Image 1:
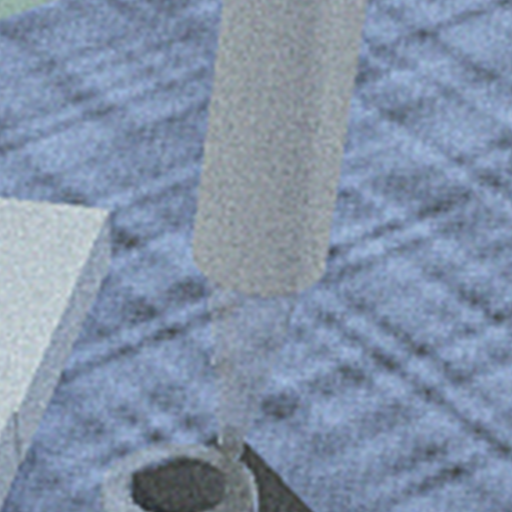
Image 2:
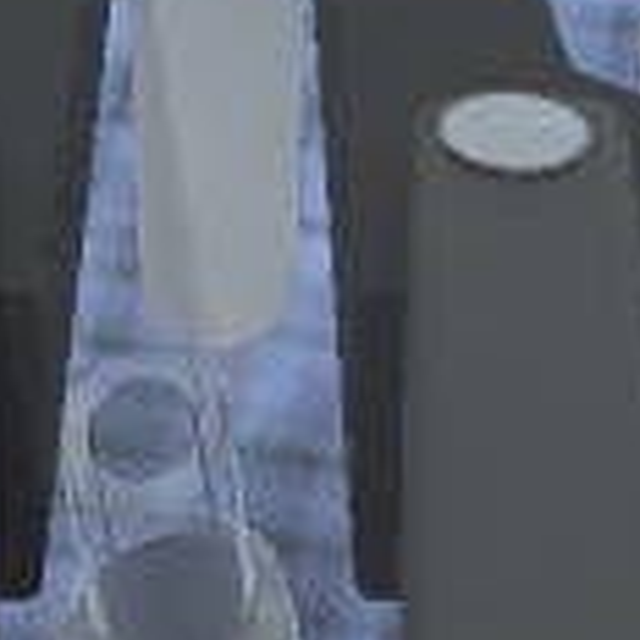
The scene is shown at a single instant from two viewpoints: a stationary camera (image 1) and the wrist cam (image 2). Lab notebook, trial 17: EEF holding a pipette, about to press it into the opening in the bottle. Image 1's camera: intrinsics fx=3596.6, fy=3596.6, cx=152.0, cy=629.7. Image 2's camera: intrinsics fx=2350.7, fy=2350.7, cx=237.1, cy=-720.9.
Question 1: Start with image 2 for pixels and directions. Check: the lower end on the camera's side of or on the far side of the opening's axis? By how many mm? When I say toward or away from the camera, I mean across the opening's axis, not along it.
camera's side, 1 mm
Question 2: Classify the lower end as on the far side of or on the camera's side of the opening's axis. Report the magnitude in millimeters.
camera's side, 1 mm
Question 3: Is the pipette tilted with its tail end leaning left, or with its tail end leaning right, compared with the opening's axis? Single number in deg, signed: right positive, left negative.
4
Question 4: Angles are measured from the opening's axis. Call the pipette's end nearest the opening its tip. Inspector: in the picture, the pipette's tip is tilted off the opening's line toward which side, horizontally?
Left
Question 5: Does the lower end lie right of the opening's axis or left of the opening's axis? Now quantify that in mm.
right, 5 mm
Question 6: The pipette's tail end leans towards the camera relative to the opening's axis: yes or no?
yes
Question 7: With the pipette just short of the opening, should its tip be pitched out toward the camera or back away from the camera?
Out toward the camera
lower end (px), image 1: [229, 455]
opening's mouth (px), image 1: [178, 486]
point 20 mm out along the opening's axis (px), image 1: [173, 254]
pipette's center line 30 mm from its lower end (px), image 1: [281, 97]
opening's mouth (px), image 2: [143, 428]
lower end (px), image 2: [219, 430]
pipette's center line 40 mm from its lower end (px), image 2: [216, 30]
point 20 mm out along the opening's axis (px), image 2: [106, 222]
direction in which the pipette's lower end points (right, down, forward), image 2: [0.00, 0.83, 0.56]
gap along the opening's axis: 0 mm
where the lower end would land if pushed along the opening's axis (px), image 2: [219, 432]
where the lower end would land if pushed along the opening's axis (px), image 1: [229, 458]
